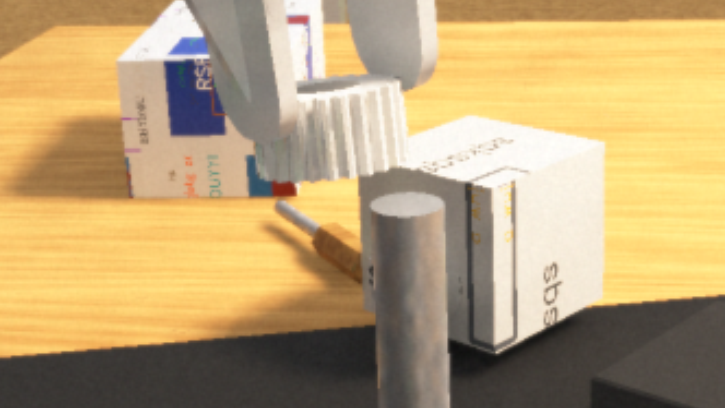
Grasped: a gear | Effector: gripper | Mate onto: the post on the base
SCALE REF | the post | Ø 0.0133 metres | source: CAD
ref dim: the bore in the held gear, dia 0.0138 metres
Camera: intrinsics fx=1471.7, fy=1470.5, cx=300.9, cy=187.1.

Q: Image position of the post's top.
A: (407, 204)
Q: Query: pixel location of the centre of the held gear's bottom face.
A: (333, 165)
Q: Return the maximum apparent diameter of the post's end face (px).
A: 73 px
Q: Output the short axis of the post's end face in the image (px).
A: 24 px
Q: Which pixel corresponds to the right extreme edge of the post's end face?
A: (444, 202)
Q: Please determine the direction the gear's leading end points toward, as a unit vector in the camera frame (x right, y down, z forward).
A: [0.12, 0.97, 0.21]
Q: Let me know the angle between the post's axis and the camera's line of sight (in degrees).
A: 70.8 degrees
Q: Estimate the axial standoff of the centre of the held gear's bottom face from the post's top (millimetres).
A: 2.3 mm
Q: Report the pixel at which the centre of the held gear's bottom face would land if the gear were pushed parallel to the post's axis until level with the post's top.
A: (333, 176)
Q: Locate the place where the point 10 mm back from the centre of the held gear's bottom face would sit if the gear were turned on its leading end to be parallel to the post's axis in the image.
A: (330, 114)
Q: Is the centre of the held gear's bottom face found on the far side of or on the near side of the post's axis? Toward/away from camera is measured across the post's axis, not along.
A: far side
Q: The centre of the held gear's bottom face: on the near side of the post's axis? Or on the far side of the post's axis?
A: far side
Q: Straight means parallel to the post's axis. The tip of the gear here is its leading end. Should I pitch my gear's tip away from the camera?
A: Yes.
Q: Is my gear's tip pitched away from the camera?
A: No.
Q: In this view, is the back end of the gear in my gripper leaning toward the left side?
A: Yes
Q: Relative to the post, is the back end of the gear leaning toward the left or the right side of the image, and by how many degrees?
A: Toward the left side, 3.9 degrees
